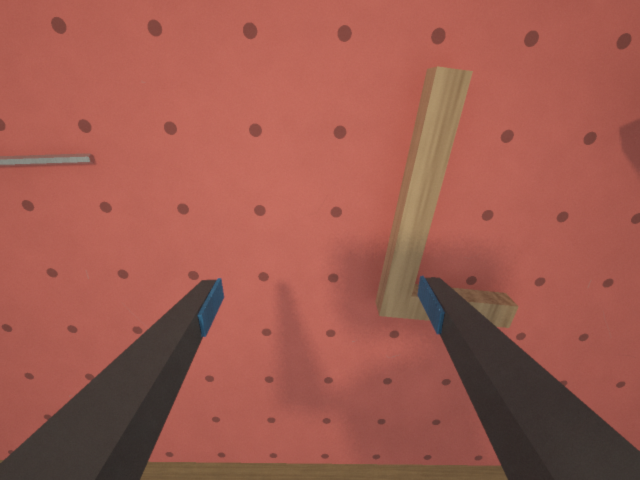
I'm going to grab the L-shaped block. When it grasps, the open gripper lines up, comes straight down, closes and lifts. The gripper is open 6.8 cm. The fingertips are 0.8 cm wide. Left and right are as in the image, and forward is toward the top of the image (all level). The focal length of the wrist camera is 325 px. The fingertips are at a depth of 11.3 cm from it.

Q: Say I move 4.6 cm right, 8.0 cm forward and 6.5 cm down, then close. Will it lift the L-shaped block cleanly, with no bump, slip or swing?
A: No
